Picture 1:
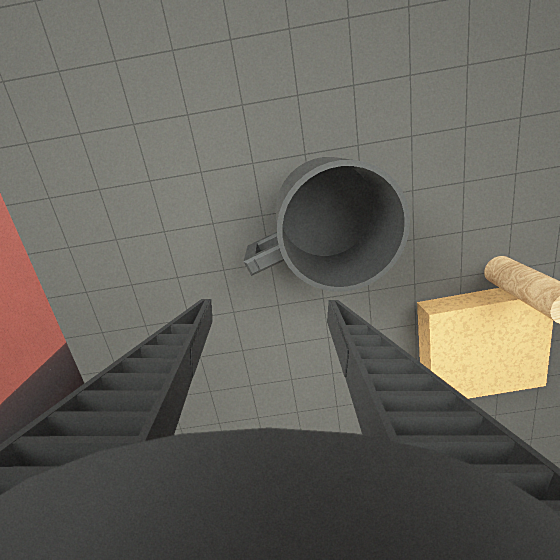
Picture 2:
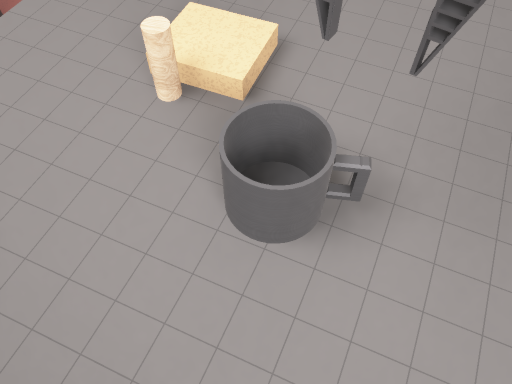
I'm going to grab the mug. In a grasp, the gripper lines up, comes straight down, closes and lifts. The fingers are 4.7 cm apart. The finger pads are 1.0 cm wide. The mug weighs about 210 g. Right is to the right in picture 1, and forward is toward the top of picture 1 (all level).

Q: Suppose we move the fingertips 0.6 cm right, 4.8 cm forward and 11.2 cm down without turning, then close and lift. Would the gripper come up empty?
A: Yes.

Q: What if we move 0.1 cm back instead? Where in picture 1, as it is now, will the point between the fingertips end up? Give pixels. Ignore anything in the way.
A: (270, 312)

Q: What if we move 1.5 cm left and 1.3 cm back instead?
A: (235, 338)

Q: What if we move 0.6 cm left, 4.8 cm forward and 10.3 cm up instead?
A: (181, 341)

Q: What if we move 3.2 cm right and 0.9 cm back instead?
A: (347, 329)
